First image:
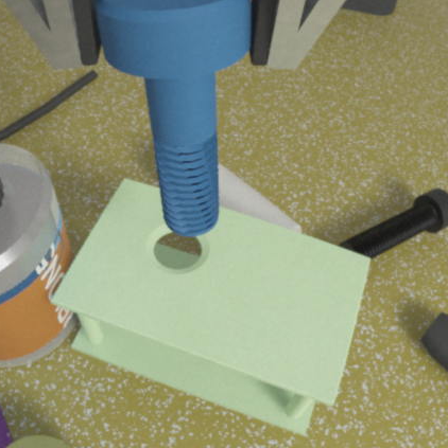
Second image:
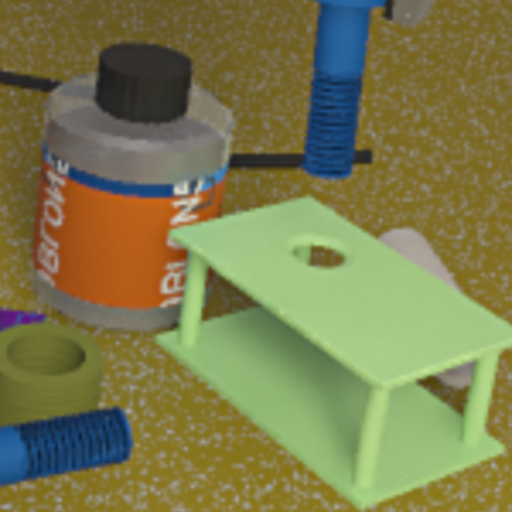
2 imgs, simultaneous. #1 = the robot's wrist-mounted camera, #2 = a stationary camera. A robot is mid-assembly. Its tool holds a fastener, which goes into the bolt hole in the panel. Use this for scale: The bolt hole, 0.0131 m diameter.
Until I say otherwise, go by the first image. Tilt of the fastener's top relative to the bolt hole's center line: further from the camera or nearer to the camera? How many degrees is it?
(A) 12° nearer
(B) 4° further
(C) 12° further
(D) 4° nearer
B
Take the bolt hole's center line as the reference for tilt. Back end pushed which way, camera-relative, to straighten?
Toward the camera.
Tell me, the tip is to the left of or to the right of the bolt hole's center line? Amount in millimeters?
right, 3.1 mm
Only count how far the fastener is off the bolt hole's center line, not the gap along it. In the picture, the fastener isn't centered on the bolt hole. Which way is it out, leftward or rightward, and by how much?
Rightward, 3.1 mm
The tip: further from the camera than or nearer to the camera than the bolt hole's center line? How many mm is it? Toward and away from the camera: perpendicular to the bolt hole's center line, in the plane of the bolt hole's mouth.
nearer, 10.1 mm
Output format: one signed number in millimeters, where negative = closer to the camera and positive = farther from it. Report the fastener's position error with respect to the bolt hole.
-10.1
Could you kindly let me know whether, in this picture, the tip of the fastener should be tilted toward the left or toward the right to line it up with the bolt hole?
The tip should be tilted toward the left.
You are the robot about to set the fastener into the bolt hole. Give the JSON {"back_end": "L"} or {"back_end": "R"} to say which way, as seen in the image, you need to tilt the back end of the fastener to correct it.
{"back_end": "R"}
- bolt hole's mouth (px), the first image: [177, 247]
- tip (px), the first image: [191, 217]
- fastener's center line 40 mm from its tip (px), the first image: [177, 50]
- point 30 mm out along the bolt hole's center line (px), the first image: [177, 169]
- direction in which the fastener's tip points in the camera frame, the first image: [0.07, 0.49, 0.87]
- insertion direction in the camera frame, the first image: [-0.01, 0.43, 0.90]
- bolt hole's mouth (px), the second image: [319, 251]
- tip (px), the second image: [327, 171]
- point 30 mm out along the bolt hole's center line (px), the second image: [337, 137]
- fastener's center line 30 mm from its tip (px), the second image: [341, 44]
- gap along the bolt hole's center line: 25.8 mm
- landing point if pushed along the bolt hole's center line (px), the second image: [311, 270]
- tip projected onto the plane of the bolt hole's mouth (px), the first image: [189, 279]
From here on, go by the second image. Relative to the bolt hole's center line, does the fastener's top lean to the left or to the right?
left
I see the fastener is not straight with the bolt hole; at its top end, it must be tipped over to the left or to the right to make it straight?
It must be tipped to the right.
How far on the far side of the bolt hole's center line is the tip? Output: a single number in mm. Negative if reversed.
-10.5
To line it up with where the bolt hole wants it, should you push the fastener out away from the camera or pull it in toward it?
Push out
